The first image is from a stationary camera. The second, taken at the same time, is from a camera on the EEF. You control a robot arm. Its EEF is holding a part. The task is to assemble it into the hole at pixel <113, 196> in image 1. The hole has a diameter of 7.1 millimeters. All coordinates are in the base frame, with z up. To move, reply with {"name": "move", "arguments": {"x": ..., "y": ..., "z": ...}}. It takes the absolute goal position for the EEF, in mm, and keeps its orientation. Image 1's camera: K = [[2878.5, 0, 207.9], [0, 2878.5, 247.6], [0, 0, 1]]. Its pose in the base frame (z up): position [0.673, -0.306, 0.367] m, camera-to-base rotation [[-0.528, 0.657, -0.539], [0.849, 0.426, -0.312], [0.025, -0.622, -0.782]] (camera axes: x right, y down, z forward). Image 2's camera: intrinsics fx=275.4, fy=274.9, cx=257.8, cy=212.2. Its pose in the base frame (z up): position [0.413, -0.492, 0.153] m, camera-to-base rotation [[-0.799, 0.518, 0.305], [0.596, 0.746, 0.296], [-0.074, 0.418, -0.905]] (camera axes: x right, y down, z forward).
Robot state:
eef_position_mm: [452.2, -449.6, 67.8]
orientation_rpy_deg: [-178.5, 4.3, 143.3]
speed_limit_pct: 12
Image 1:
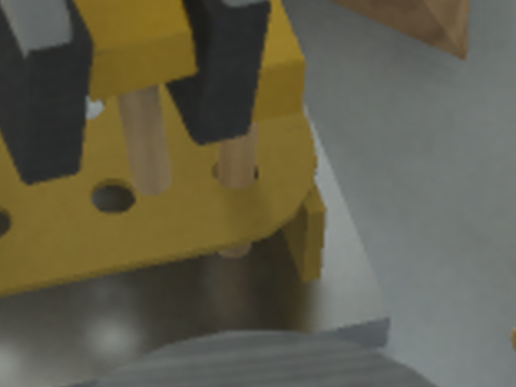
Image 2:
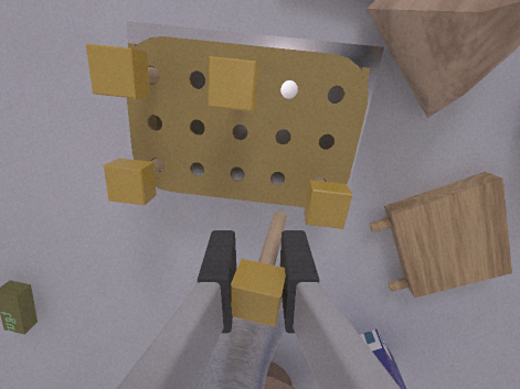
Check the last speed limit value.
12%

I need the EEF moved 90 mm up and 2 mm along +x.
{"name": "move", "arguments": {"x": 454.2, "y": -449.6, "z": 157.8}}

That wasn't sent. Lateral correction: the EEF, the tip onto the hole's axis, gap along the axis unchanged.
{"name": "move", "arguments": {"x": 446.5, "y": -460.1, "z": 67.8}}
